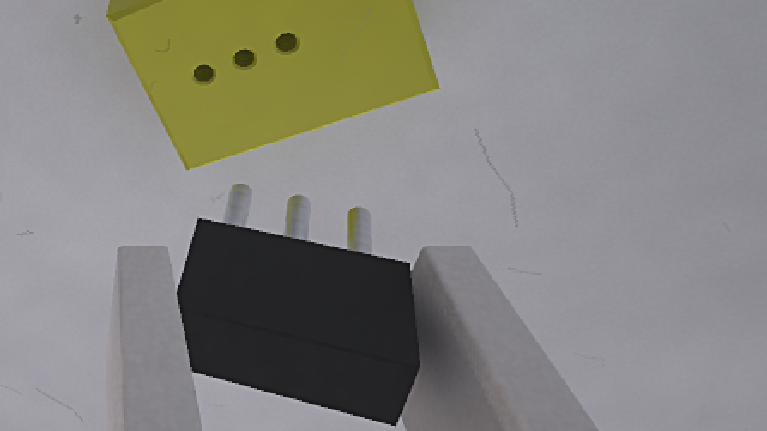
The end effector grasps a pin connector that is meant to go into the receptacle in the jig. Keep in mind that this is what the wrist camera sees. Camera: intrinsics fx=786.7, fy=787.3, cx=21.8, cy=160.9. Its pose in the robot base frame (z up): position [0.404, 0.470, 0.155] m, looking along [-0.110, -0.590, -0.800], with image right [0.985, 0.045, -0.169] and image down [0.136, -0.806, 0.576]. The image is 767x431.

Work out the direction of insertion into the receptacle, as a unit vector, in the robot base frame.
[0.00, 0.00, -1.00]

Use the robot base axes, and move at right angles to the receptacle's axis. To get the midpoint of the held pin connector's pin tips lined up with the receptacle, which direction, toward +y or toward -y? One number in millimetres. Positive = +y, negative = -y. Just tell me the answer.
-1.2

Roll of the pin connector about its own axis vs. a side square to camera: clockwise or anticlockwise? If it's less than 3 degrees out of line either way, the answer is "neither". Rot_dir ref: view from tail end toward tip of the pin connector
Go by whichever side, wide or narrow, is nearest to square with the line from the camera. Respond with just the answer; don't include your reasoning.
clockwise

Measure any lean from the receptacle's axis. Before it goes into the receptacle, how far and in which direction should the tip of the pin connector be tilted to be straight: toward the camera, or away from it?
7.0° toward the camera

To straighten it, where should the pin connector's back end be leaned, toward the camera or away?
It should be leaned away from the camera.

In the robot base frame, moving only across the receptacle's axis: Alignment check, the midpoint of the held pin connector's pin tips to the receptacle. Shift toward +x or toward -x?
-x

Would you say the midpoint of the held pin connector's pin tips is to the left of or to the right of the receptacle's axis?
right

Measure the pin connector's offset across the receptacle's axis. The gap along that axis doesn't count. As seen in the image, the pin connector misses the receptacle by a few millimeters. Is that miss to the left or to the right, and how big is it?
To the right, 5.0 mm

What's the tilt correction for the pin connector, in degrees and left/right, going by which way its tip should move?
8.2° left

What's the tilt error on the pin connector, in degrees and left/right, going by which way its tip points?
8.2° right

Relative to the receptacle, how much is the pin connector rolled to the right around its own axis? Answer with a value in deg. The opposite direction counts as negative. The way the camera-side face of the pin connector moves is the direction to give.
29.7

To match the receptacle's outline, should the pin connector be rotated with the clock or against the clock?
against

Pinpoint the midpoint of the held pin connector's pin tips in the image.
(298, 204)

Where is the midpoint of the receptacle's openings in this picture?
(244, 59)

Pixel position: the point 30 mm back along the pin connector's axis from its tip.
(284, 349)

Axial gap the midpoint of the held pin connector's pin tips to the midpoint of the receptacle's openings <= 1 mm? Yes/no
no

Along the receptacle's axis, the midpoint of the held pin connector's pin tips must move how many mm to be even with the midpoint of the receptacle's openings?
44.3 mm

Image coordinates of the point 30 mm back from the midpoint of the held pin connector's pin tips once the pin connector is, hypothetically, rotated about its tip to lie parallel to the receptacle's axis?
(329, 372)

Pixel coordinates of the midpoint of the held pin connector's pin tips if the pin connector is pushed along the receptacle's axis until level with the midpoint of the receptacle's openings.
(272, 56)
